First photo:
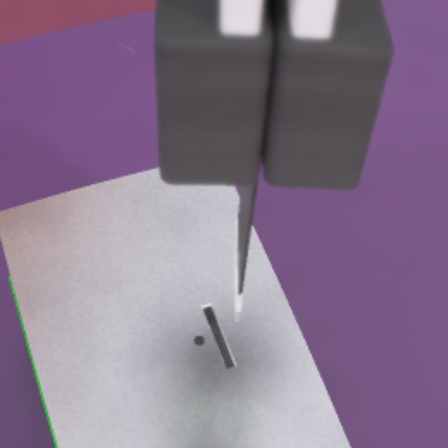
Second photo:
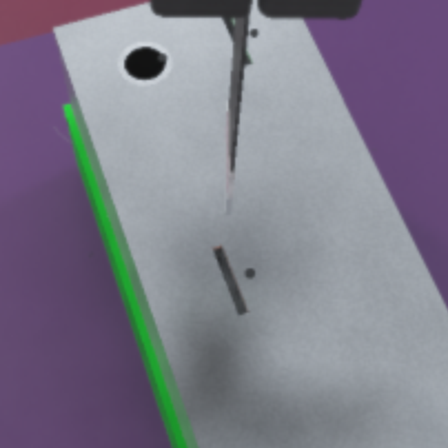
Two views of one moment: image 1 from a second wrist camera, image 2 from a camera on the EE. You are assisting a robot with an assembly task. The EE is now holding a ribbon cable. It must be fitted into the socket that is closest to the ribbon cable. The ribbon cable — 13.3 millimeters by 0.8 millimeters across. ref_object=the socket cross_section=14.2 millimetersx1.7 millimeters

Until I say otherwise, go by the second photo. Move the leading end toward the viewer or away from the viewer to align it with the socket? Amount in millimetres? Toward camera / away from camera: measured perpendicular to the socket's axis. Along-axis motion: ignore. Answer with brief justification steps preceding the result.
The second photo: leading end at [227, 180], socket at [230, 279]
The first photo: leading end at [236, 284], socket at [218, 335]
Let g be the gap along the axis, d the offset away from the second photo's camera, and s the offset to the right in the second photo
s ≈ -2.1 mm
In the second photo it looks 15.3 mm out along the axis: 0.43 g + 0.9 d + 0.02 s = 15.3
In the first photo it looks 8.6 mm out along the axis: 0.48 g - 0.88 d + 0.01 s = 8.6
Solving: g = 26.2 mm, d = 4.5 mm
=> toward, 4.5 mm
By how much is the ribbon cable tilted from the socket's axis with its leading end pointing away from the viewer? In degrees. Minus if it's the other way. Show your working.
Leading end at [227, 180]
20 mm back along its center line: [236, 83]
If it were straight, that would be at [234, 96]
The difference has a component of 13.8 px away from the viewer
At about 6.21 px/mm, that's 13.8 / 6.21 = 2.2 mm
Its rear end leans asin(2.2 / 20) = 6° that way, so its leading end points toward the viewer
=> -6
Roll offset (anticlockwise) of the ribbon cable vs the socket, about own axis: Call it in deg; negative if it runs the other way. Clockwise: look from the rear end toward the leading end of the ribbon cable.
-19
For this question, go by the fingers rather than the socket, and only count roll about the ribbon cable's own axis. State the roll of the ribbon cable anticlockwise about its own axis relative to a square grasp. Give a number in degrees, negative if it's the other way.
0
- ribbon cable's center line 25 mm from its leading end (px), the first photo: [246, 202]
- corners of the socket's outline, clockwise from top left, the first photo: [202, 307], [210, 304], [235, 365], [226, 367]
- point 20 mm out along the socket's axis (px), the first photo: [223, 280]
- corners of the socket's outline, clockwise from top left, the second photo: [213, 248], [221, 246], [247, 311], [238, 314]
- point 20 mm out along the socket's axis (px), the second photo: [236, 226]
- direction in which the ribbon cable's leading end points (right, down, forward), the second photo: [-0.01, 0.45, 0.89]
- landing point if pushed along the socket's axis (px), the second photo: [221, 257]
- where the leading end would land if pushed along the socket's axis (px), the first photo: [227, 357]
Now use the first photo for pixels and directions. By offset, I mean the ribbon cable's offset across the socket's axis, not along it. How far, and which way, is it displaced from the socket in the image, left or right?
2.1 mm right
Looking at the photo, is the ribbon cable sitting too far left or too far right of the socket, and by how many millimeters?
Too far right, 2.1 mm
